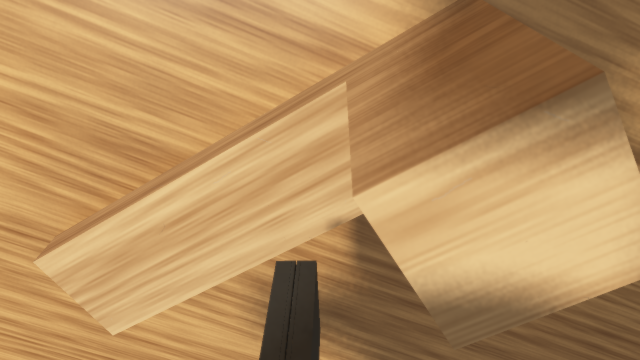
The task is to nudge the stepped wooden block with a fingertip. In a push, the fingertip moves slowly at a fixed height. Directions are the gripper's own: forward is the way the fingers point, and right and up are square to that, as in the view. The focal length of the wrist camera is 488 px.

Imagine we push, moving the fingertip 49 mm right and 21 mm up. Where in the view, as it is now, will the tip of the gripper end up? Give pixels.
(543, 213)

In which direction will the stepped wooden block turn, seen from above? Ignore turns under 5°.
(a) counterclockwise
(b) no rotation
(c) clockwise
a
